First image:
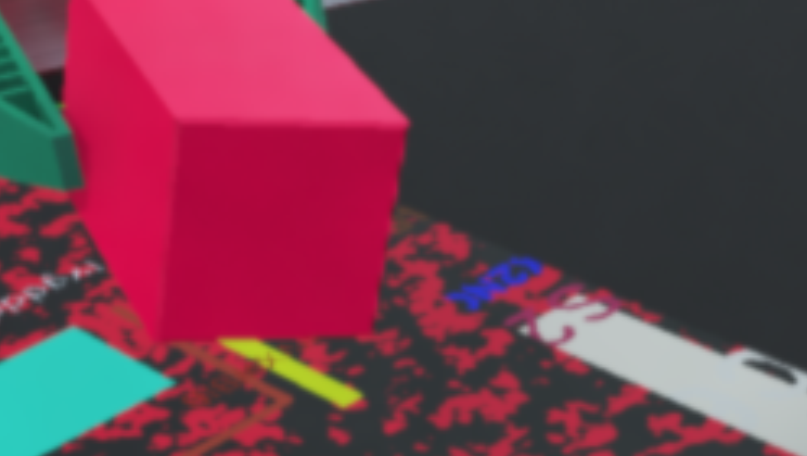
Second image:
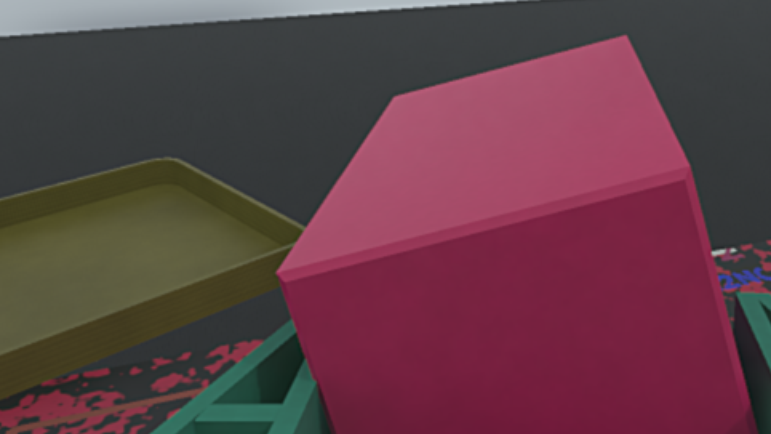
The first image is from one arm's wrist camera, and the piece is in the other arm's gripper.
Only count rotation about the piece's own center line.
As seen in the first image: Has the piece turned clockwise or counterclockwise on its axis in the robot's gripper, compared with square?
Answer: Clockwise
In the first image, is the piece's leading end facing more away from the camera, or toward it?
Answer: Toward
